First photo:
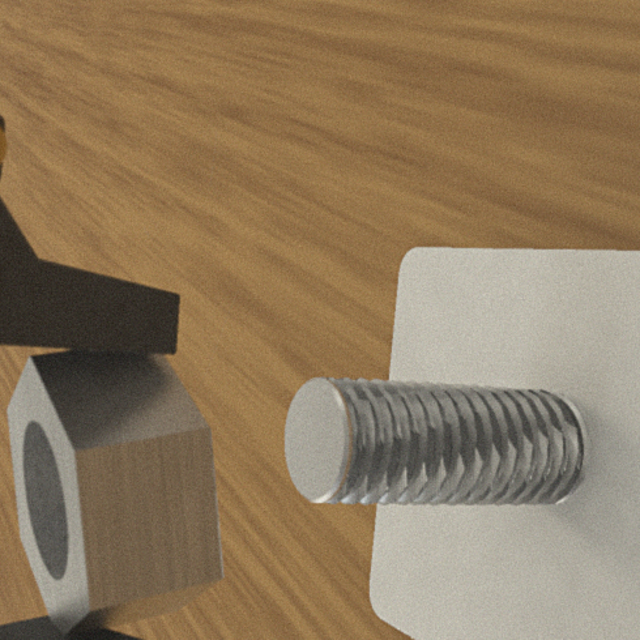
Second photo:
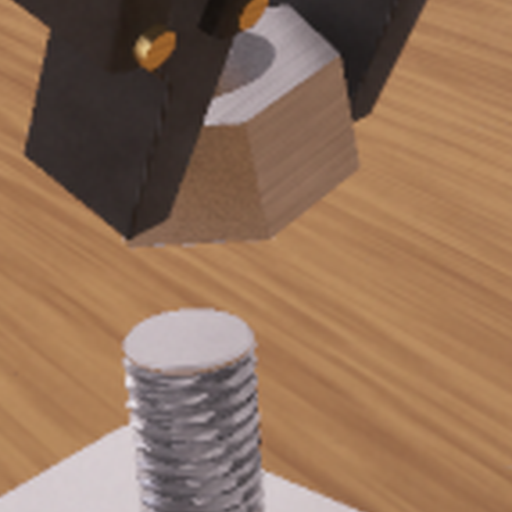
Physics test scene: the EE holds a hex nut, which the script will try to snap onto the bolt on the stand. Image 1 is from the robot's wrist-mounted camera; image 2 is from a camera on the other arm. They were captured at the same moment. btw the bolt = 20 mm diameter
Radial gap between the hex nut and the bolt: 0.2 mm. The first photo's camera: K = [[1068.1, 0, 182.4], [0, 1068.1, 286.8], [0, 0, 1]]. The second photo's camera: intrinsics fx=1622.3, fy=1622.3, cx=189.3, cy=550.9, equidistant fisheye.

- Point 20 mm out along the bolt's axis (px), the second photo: x=177, y=211
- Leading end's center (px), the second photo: x=223, y=178
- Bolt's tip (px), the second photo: x=187, y=336
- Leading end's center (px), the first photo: x=168, y=475
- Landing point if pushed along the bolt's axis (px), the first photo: x=354, y=478
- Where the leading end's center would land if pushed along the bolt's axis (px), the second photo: x=236, y=369
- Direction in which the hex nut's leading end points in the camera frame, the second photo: [0.21, 0.72, 0.67]
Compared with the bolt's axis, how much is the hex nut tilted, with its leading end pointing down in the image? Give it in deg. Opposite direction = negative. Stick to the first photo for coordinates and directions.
-11
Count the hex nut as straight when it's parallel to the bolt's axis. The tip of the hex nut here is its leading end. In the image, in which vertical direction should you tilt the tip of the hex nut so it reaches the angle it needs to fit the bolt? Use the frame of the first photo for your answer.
Down
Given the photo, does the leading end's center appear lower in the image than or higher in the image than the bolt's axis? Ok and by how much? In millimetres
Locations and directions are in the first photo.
Lower, 6 mm
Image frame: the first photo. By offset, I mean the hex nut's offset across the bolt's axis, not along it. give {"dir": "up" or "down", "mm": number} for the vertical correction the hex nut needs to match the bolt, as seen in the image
{"dir": "up", "mm": 6}
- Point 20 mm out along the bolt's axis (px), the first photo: x=194, y=435
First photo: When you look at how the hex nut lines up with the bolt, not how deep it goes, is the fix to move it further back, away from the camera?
Yes
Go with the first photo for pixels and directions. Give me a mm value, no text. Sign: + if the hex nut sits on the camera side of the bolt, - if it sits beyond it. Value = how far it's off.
12
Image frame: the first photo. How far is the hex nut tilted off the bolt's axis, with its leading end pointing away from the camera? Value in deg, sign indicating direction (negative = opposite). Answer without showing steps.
-2
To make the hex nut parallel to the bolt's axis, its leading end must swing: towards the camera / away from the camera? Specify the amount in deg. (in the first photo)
Away, 2°
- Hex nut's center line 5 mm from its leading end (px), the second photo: x=215, y=146
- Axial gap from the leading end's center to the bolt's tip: 29 mm
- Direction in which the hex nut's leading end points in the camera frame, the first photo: [0.92, -0.11, 0.38]
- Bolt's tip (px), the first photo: x=312, y=439
